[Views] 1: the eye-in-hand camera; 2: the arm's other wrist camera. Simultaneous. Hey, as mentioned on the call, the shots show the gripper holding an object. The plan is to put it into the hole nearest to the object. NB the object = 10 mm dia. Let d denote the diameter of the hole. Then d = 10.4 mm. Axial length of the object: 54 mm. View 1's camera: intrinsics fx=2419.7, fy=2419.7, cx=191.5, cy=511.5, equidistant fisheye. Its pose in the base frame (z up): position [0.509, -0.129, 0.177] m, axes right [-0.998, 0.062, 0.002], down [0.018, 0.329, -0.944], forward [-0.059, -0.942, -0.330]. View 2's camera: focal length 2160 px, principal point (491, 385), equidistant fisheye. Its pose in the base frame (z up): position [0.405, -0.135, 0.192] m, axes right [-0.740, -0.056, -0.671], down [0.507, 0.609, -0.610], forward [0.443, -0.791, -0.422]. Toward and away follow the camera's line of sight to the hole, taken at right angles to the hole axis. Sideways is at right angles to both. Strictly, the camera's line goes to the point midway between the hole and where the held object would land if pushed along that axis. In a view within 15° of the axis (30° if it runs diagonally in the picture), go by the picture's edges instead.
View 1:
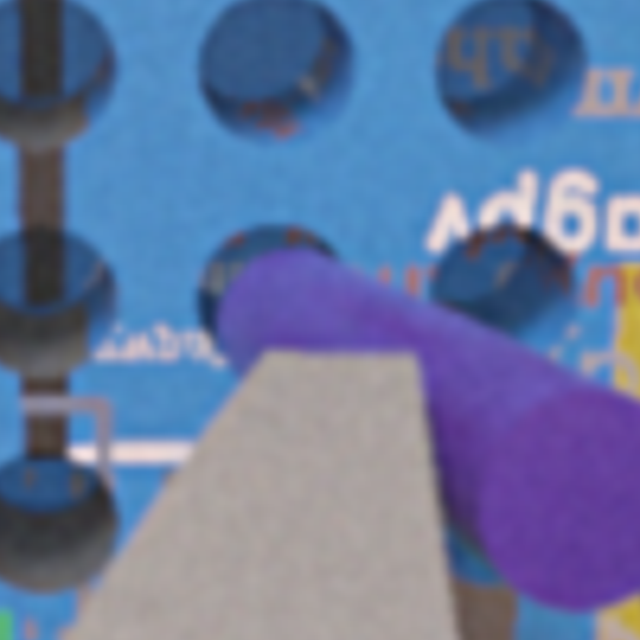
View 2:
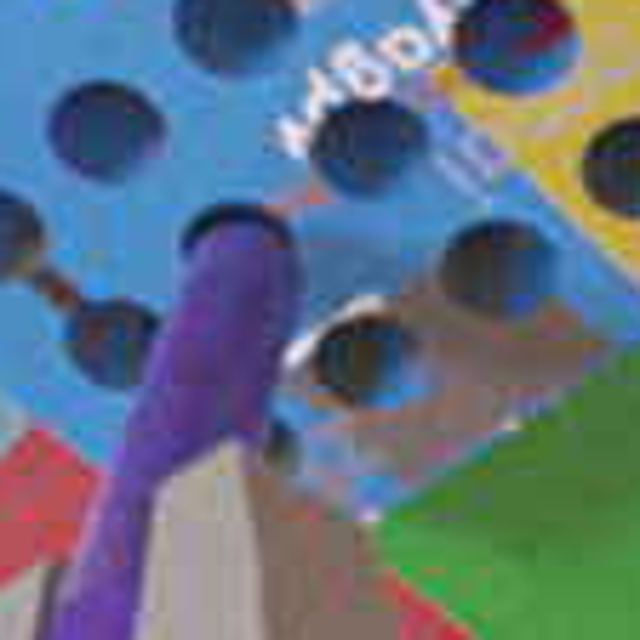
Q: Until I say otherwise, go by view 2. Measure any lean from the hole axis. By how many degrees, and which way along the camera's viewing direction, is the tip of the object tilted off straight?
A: 10° away from the camera
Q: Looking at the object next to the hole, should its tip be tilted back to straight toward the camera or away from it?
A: Its tip should be tilted back toward the camera.
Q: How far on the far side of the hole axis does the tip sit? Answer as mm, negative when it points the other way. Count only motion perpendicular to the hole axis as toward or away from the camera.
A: 0
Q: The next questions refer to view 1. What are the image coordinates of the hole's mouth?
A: (274, 299)
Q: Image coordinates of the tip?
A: (293, 325)
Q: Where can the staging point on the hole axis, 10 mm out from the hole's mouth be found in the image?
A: (289, 338)
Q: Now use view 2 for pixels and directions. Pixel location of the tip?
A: (244, 281)
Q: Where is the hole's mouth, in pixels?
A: (241, 251)
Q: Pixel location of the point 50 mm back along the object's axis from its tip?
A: (137, 618)
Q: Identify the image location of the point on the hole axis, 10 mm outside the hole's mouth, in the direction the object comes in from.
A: (222, 320)
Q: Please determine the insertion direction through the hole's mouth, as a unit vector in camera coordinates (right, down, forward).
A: [0.06, -0.61, 0.79]
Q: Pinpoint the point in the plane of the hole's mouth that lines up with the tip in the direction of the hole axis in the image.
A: (253, 250)
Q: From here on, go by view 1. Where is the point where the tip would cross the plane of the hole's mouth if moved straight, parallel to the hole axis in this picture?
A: (286, 308)
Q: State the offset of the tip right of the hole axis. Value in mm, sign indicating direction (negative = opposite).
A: 1
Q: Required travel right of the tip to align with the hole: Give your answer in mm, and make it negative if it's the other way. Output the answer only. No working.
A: -1
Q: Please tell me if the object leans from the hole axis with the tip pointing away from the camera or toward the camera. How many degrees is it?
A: away, 3°
